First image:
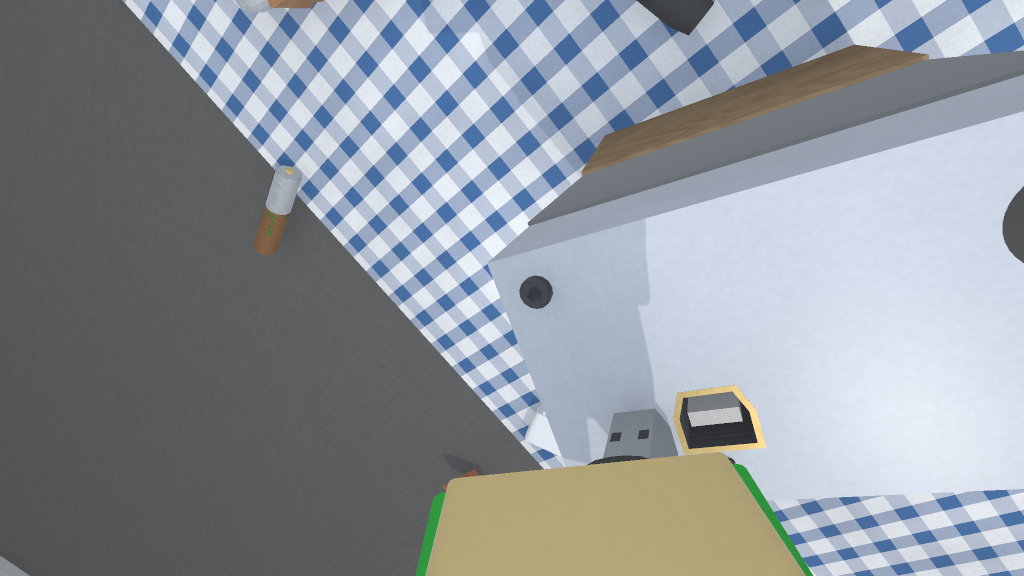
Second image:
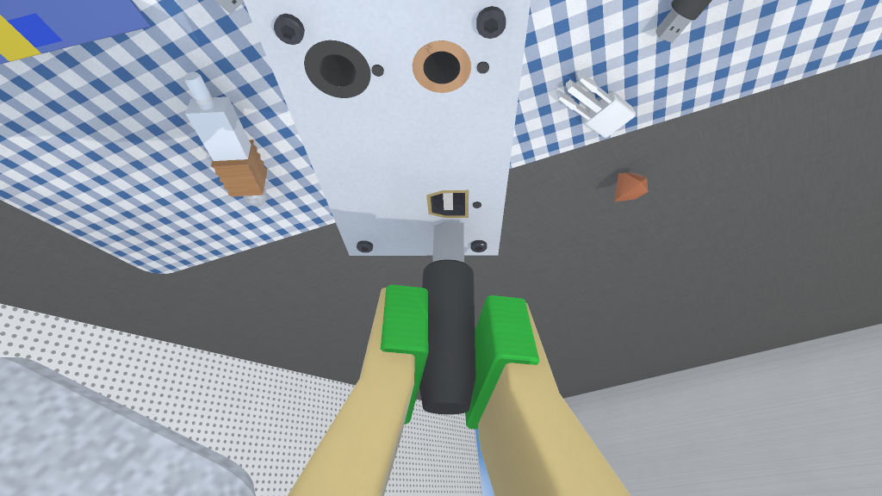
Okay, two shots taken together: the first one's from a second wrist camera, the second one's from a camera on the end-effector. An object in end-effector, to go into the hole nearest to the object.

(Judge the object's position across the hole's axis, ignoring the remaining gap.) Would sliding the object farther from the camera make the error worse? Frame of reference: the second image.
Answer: Yes
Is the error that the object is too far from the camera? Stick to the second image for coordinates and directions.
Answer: Yes
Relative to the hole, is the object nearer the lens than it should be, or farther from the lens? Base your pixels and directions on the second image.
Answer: Farther
